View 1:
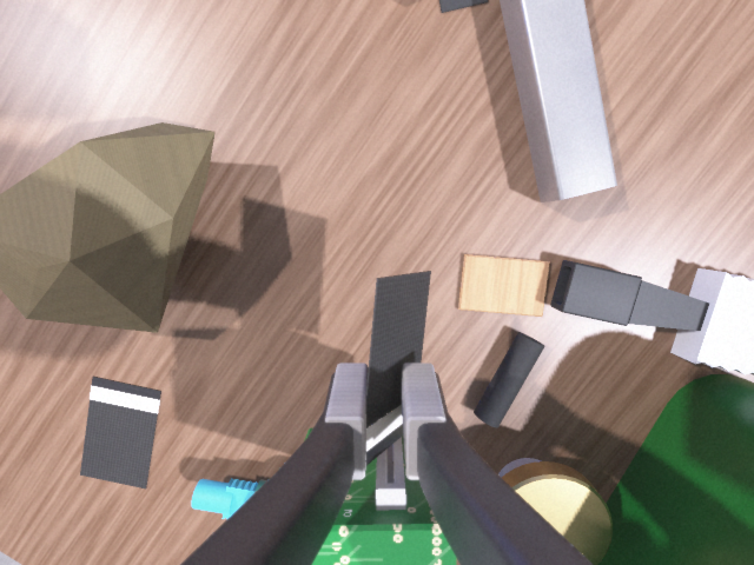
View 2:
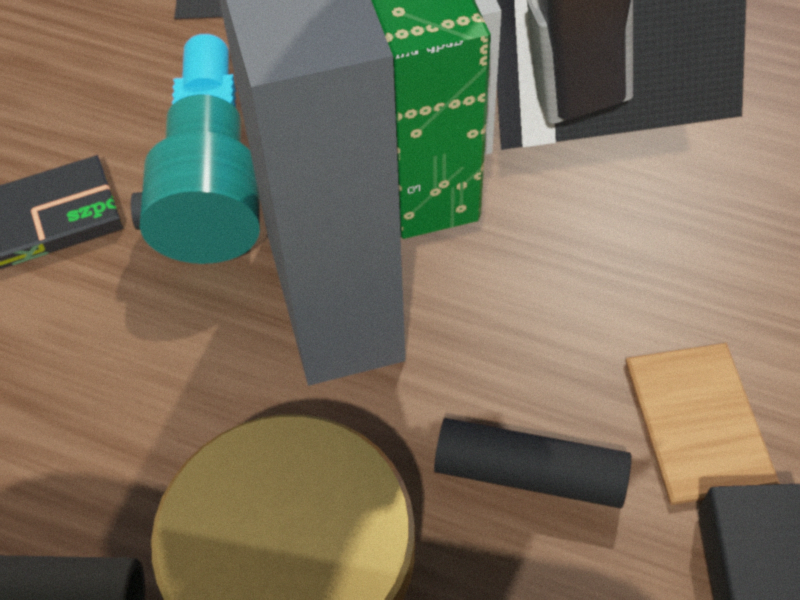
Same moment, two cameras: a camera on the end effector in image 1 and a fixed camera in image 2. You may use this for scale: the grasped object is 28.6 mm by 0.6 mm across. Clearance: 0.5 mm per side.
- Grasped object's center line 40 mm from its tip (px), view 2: (717, 42)
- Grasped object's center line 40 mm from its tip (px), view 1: (405, 294)
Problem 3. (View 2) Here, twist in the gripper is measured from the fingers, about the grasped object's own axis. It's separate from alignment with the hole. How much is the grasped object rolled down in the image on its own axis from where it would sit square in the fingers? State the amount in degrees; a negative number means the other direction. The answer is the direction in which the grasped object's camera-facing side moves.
-30
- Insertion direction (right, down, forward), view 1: [0.03, 0.99, 0.14]
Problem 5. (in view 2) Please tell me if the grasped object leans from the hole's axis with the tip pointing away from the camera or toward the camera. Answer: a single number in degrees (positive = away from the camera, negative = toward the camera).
5
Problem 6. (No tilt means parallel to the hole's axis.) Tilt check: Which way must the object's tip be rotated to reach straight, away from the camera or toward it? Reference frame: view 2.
The tip must be rotated 5° toward the camera.
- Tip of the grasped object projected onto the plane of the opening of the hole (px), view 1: (389, 448)
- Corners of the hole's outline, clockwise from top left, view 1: (386, 422), (391, 422), (393, 482), (386, 482)
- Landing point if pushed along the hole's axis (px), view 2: (490, 73)
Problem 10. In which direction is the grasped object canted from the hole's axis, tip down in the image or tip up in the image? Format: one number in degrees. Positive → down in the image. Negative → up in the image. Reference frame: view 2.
-5
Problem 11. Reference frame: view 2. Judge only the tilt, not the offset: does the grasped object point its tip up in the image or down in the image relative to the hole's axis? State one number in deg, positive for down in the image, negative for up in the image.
-5
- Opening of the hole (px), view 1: (389, 448)
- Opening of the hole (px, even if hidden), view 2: (490, 74)
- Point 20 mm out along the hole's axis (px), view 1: (387, 374)
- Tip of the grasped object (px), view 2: (495, 72)
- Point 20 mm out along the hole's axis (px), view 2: (597, 50)
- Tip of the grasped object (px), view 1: (389, 445)
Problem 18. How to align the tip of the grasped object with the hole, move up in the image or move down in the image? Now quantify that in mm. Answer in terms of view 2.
0 mm
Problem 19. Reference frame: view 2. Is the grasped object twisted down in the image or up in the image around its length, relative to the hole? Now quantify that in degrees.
Up, 30°
